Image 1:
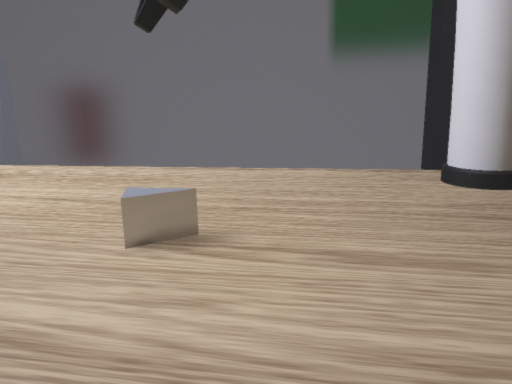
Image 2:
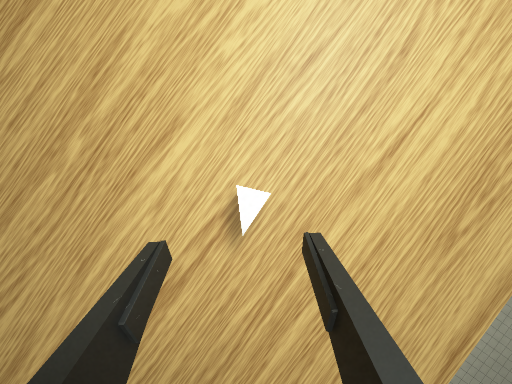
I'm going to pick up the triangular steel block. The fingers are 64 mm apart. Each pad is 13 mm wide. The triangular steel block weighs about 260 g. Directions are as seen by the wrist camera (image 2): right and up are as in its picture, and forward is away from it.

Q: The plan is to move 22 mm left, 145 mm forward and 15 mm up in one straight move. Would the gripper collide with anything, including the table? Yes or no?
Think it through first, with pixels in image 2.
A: Path of the gripper's tip: [236, 245] to [229, 201]
Height above the table: 151 mm to 6 mm
After 115 mm, a finger hits the triangular steel block at [261, 207].
Answer: Yes

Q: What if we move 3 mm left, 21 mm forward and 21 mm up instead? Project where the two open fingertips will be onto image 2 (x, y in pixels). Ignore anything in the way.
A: [179, 202] and [289, 196]

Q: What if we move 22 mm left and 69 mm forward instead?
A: [178, 225] and [256, 221]

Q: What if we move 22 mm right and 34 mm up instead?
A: [215, 178] and [348, 170]

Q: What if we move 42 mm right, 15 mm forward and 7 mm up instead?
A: [256, 228] and [371, 222]

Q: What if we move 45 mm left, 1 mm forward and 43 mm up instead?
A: [76, 161] and [208, 154]

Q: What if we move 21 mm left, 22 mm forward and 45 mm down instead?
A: [150, 314] and [259, 308]

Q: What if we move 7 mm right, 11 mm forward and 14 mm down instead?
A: [191, 269] and [310, 262]

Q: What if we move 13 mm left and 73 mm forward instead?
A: [190, 225] and [266, 220]
